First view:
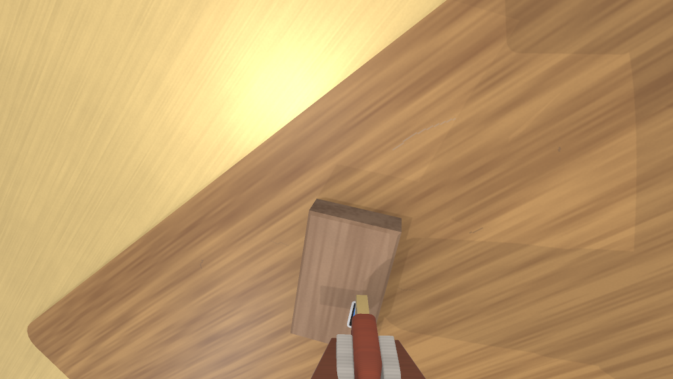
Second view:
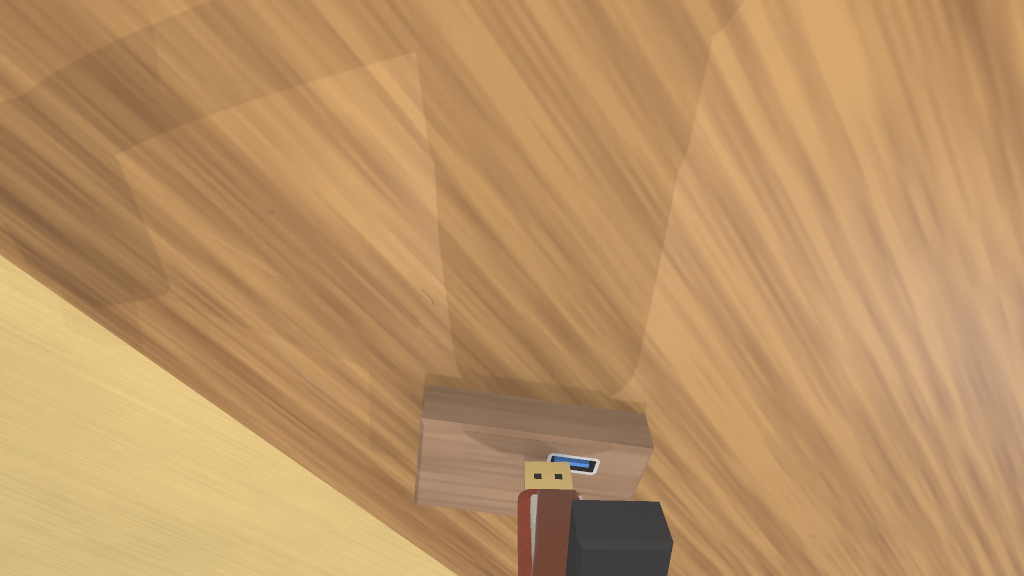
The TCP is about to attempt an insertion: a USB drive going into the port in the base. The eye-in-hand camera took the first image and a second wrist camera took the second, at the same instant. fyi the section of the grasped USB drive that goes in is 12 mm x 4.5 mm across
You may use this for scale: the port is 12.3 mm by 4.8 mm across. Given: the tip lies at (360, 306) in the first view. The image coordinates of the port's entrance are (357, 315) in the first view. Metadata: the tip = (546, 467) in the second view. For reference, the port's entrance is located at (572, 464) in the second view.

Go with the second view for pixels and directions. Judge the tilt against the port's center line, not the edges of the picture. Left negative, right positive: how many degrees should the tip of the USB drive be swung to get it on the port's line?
2°

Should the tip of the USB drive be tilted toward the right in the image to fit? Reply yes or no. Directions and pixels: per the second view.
yes

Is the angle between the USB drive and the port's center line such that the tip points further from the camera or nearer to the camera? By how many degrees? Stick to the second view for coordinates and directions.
Further, 10 deg

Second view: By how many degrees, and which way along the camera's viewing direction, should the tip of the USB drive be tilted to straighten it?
10° toward the camera

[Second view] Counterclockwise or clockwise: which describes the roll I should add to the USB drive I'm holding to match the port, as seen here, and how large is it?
Clockwise, 8°.

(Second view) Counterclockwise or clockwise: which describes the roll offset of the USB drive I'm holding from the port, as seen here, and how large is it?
Counterclockwise, 8°.

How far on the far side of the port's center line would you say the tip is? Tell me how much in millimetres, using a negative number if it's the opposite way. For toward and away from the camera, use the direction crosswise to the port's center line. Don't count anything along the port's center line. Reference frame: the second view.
-2.2

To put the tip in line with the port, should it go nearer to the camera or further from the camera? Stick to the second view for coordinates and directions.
Further
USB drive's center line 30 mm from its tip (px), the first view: (366, 371)
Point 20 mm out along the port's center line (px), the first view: (350, 353)
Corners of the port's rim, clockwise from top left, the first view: (354, 302), (365, 305), (359, 328), (348, 325)
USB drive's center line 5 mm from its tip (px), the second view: (547, 481)
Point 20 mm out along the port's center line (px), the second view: (578, 532)
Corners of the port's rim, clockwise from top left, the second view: (552, 455), (596, 461), (592, 472), (548, 466)
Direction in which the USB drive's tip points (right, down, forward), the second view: [0.01, -0.37, 0.93]
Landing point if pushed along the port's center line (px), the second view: (546, 459)
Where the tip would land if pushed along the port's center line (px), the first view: (361, 302)

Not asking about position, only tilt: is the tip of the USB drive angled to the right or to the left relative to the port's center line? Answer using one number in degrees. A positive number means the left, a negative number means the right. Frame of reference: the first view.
10

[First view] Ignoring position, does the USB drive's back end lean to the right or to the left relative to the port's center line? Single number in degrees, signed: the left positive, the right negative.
-10
